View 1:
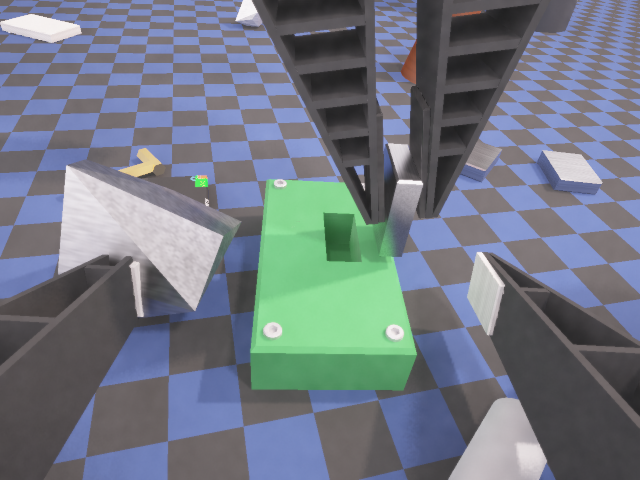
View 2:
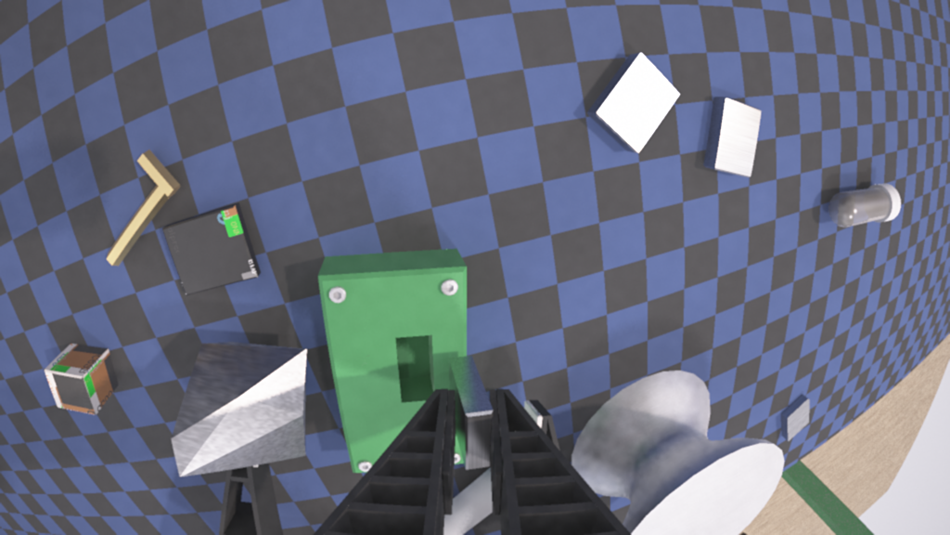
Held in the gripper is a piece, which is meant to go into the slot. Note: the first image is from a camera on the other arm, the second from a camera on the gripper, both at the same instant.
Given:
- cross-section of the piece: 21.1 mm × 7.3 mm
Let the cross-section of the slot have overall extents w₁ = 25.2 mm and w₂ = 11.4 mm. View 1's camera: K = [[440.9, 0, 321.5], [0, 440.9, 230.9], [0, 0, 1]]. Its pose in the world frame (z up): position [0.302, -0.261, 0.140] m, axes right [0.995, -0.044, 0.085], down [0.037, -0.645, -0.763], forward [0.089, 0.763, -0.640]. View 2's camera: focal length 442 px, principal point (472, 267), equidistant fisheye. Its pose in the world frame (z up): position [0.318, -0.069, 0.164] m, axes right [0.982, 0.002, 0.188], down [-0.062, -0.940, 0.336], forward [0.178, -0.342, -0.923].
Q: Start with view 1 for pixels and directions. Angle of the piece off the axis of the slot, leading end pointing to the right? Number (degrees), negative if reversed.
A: -0.7
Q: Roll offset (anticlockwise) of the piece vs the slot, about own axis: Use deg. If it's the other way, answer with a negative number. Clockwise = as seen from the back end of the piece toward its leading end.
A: 0.0
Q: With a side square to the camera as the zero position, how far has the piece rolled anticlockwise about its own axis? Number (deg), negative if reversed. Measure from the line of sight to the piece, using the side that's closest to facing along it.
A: 17.7
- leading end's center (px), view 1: (384, 235)
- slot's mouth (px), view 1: (341, 235)
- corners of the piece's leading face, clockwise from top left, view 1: (372, 216), (389, 217), (398, 257), (380, 256)
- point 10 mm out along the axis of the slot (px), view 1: (344, 212)
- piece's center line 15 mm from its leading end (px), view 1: (393, 199)
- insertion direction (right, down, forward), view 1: [-0.09, 0.76, 0.64]
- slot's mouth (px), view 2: (416, 370)
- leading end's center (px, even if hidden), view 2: (460, 383)
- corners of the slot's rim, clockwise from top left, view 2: (395, 337), (432, 334), (435, 399), (401, 402)
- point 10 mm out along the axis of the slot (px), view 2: (418, 388)
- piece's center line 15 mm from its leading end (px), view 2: (469, 411)
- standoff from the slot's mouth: 4 mm
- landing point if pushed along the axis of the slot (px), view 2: (458, 376)
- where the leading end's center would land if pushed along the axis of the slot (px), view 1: (382, 244)
